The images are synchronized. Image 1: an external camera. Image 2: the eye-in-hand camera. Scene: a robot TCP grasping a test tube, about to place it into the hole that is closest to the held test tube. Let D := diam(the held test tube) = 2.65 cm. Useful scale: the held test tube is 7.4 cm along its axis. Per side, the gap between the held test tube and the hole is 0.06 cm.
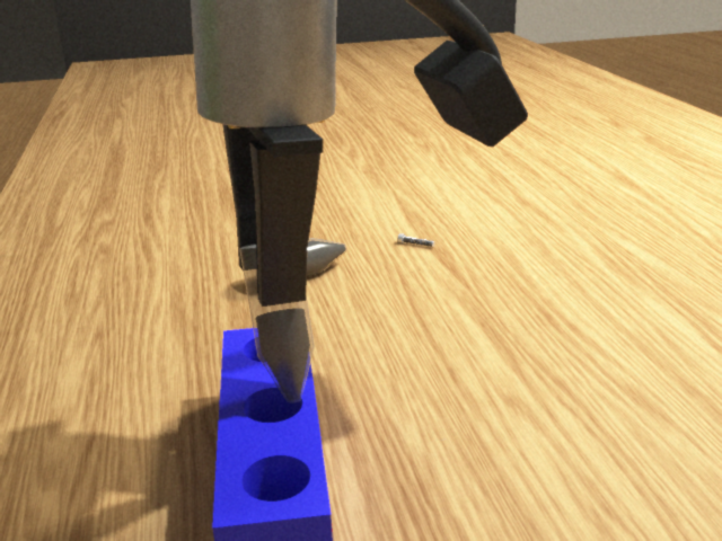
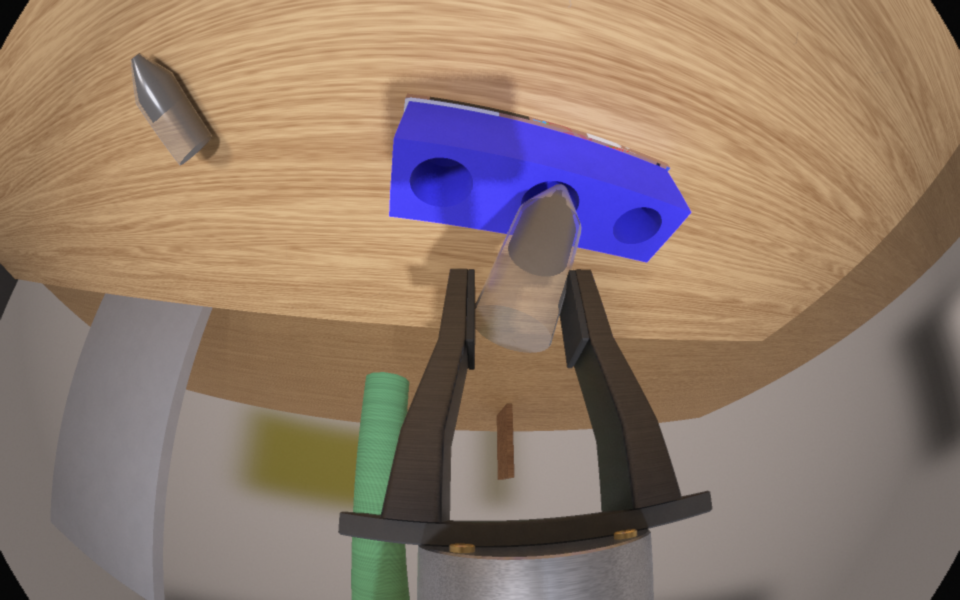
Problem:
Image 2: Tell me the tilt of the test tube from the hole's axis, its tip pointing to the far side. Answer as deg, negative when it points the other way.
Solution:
7.2
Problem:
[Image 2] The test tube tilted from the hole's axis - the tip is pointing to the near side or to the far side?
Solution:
Far side
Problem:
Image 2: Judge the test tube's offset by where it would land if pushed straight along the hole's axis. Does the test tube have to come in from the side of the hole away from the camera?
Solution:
No
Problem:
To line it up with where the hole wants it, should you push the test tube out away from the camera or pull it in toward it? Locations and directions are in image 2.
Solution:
Push out
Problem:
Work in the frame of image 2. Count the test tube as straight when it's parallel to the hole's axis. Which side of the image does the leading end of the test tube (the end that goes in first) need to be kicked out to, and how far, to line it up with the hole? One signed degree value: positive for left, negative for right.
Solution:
19.4°
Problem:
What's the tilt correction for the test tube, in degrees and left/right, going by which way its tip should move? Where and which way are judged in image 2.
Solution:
19.4° left
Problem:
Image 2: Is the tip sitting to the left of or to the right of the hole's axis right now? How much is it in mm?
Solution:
5.8 mm right
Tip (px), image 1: [294, 400]
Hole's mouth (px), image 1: [272, 404]
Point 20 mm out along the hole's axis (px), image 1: [269, 368]
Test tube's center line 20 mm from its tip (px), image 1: [287, 358]
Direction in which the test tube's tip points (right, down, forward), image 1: [0.15, 0.98, 0.11]
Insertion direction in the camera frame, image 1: [0.03, 0.90, 0.44]
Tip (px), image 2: [559, 190]
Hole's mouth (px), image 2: [550, 204]
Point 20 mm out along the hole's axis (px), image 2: [556, 235]
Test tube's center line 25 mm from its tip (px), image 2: [547, 226]
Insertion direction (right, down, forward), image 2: [0.00, -0.84, 0.54]
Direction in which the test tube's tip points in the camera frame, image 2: [0.35, -0.79, 0.51]
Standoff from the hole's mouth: 1.3 mm
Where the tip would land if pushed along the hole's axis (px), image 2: [559, 188]
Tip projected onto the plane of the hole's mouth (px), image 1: [294, 403]
